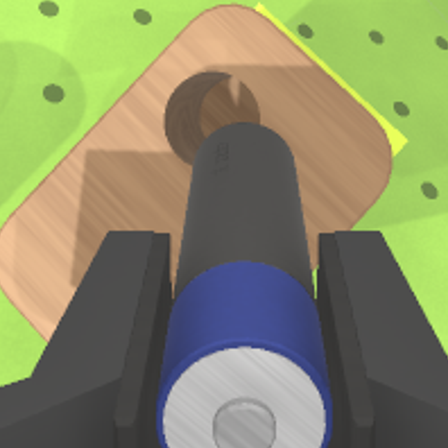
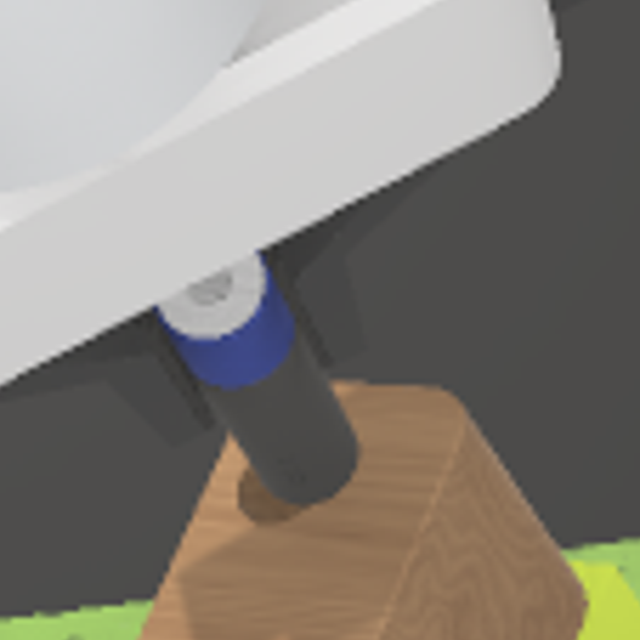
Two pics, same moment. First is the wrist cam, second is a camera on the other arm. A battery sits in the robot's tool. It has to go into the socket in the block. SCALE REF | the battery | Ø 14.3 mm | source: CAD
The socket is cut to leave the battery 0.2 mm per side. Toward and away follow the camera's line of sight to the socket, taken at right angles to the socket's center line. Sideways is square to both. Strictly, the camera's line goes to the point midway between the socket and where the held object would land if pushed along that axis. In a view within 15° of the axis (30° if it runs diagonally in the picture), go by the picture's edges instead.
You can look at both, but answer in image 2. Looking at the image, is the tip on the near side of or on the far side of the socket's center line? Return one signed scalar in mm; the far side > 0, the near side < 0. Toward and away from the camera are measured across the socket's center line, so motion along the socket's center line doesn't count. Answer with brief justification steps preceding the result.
Tip at (308, 457), socket at (283, 480)
Gap along the axis ≈ 7.5 mm
Pushed straight in, it lands at (332, 488)
Its miss has a component of 38.1 px to the near side
Scale that way ≈ 5.07 px/mm
Offset = 38.1 / 5.07 = 7.5 mm
Answer: -7.5
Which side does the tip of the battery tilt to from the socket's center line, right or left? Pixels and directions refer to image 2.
Left
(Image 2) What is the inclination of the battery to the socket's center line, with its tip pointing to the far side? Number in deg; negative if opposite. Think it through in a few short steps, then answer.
If it were straight, the battery would be seen about 46° from end-on
It's seen about 27° from end-on
Its back end leans 46 - 27 = 19° to the near side, so its tip points to the far side
Answer: 19
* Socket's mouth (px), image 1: (211, 120)
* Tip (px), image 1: (244, 170)
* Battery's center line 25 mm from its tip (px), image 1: (244, 261)
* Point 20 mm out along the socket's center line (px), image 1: (186, 124)
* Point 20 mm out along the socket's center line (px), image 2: (215, 395)
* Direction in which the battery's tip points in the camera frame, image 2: [0.25, 0.27, 0.93]
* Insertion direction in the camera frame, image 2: [0.46, 0.47, 0.75]
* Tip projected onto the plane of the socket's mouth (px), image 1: (250, 165)
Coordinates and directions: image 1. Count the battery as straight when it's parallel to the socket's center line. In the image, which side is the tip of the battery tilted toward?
Left
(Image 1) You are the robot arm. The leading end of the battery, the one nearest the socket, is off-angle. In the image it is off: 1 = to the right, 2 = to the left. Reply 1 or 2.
2
